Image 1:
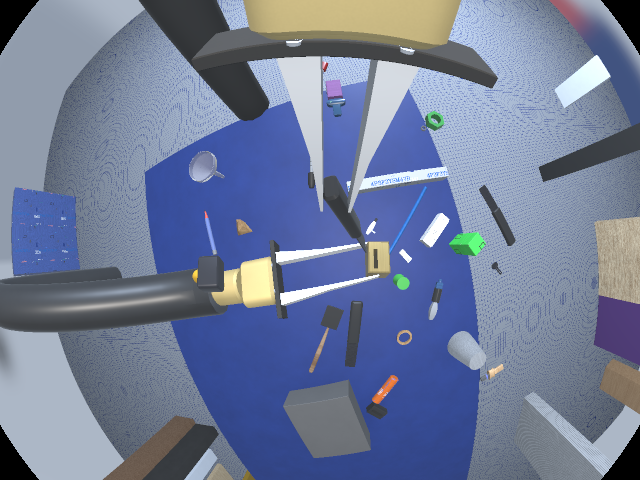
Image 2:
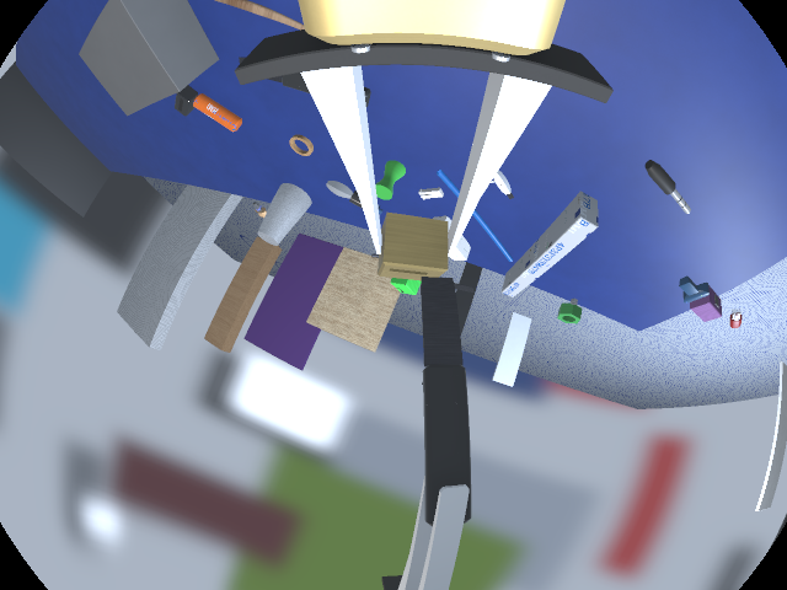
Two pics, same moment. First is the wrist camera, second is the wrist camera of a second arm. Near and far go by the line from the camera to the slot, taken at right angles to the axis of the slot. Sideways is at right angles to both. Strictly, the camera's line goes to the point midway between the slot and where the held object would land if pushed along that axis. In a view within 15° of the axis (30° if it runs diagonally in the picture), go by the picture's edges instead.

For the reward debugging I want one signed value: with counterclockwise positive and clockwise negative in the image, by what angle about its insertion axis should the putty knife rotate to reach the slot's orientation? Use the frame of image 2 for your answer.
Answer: -7°
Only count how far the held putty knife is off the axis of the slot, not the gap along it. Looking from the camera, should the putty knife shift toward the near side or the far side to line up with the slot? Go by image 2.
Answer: Far side
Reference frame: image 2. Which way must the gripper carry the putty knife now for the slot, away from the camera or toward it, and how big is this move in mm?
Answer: Away from the camera, 8.5 mm.
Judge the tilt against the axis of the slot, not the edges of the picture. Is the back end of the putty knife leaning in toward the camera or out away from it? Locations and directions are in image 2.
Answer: toward
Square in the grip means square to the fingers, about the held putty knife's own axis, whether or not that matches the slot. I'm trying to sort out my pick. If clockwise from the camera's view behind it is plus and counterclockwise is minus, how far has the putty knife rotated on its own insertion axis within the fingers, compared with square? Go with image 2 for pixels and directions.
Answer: -7°
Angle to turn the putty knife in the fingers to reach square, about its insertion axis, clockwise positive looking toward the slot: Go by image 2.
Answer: +7°
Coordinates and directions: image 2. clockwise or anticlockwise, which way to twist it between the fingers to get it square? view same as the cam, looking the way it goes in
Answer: clockwise
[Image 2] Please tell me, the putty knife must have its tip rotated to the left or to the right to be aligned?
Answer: To the right.
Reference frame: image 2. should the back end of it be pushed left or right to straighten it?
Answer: left
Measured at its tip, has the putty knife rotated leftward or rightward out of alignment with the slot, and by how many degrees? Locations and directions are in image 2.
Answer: Leftward, 5°
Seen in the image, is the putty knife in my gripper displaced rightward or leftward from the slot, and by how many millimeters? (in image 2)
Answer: Rightward, 16.8 mm
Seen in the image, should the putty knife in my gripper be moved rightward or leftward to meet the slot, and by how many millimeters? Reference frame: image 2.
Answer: Leftward, 16.8 mm
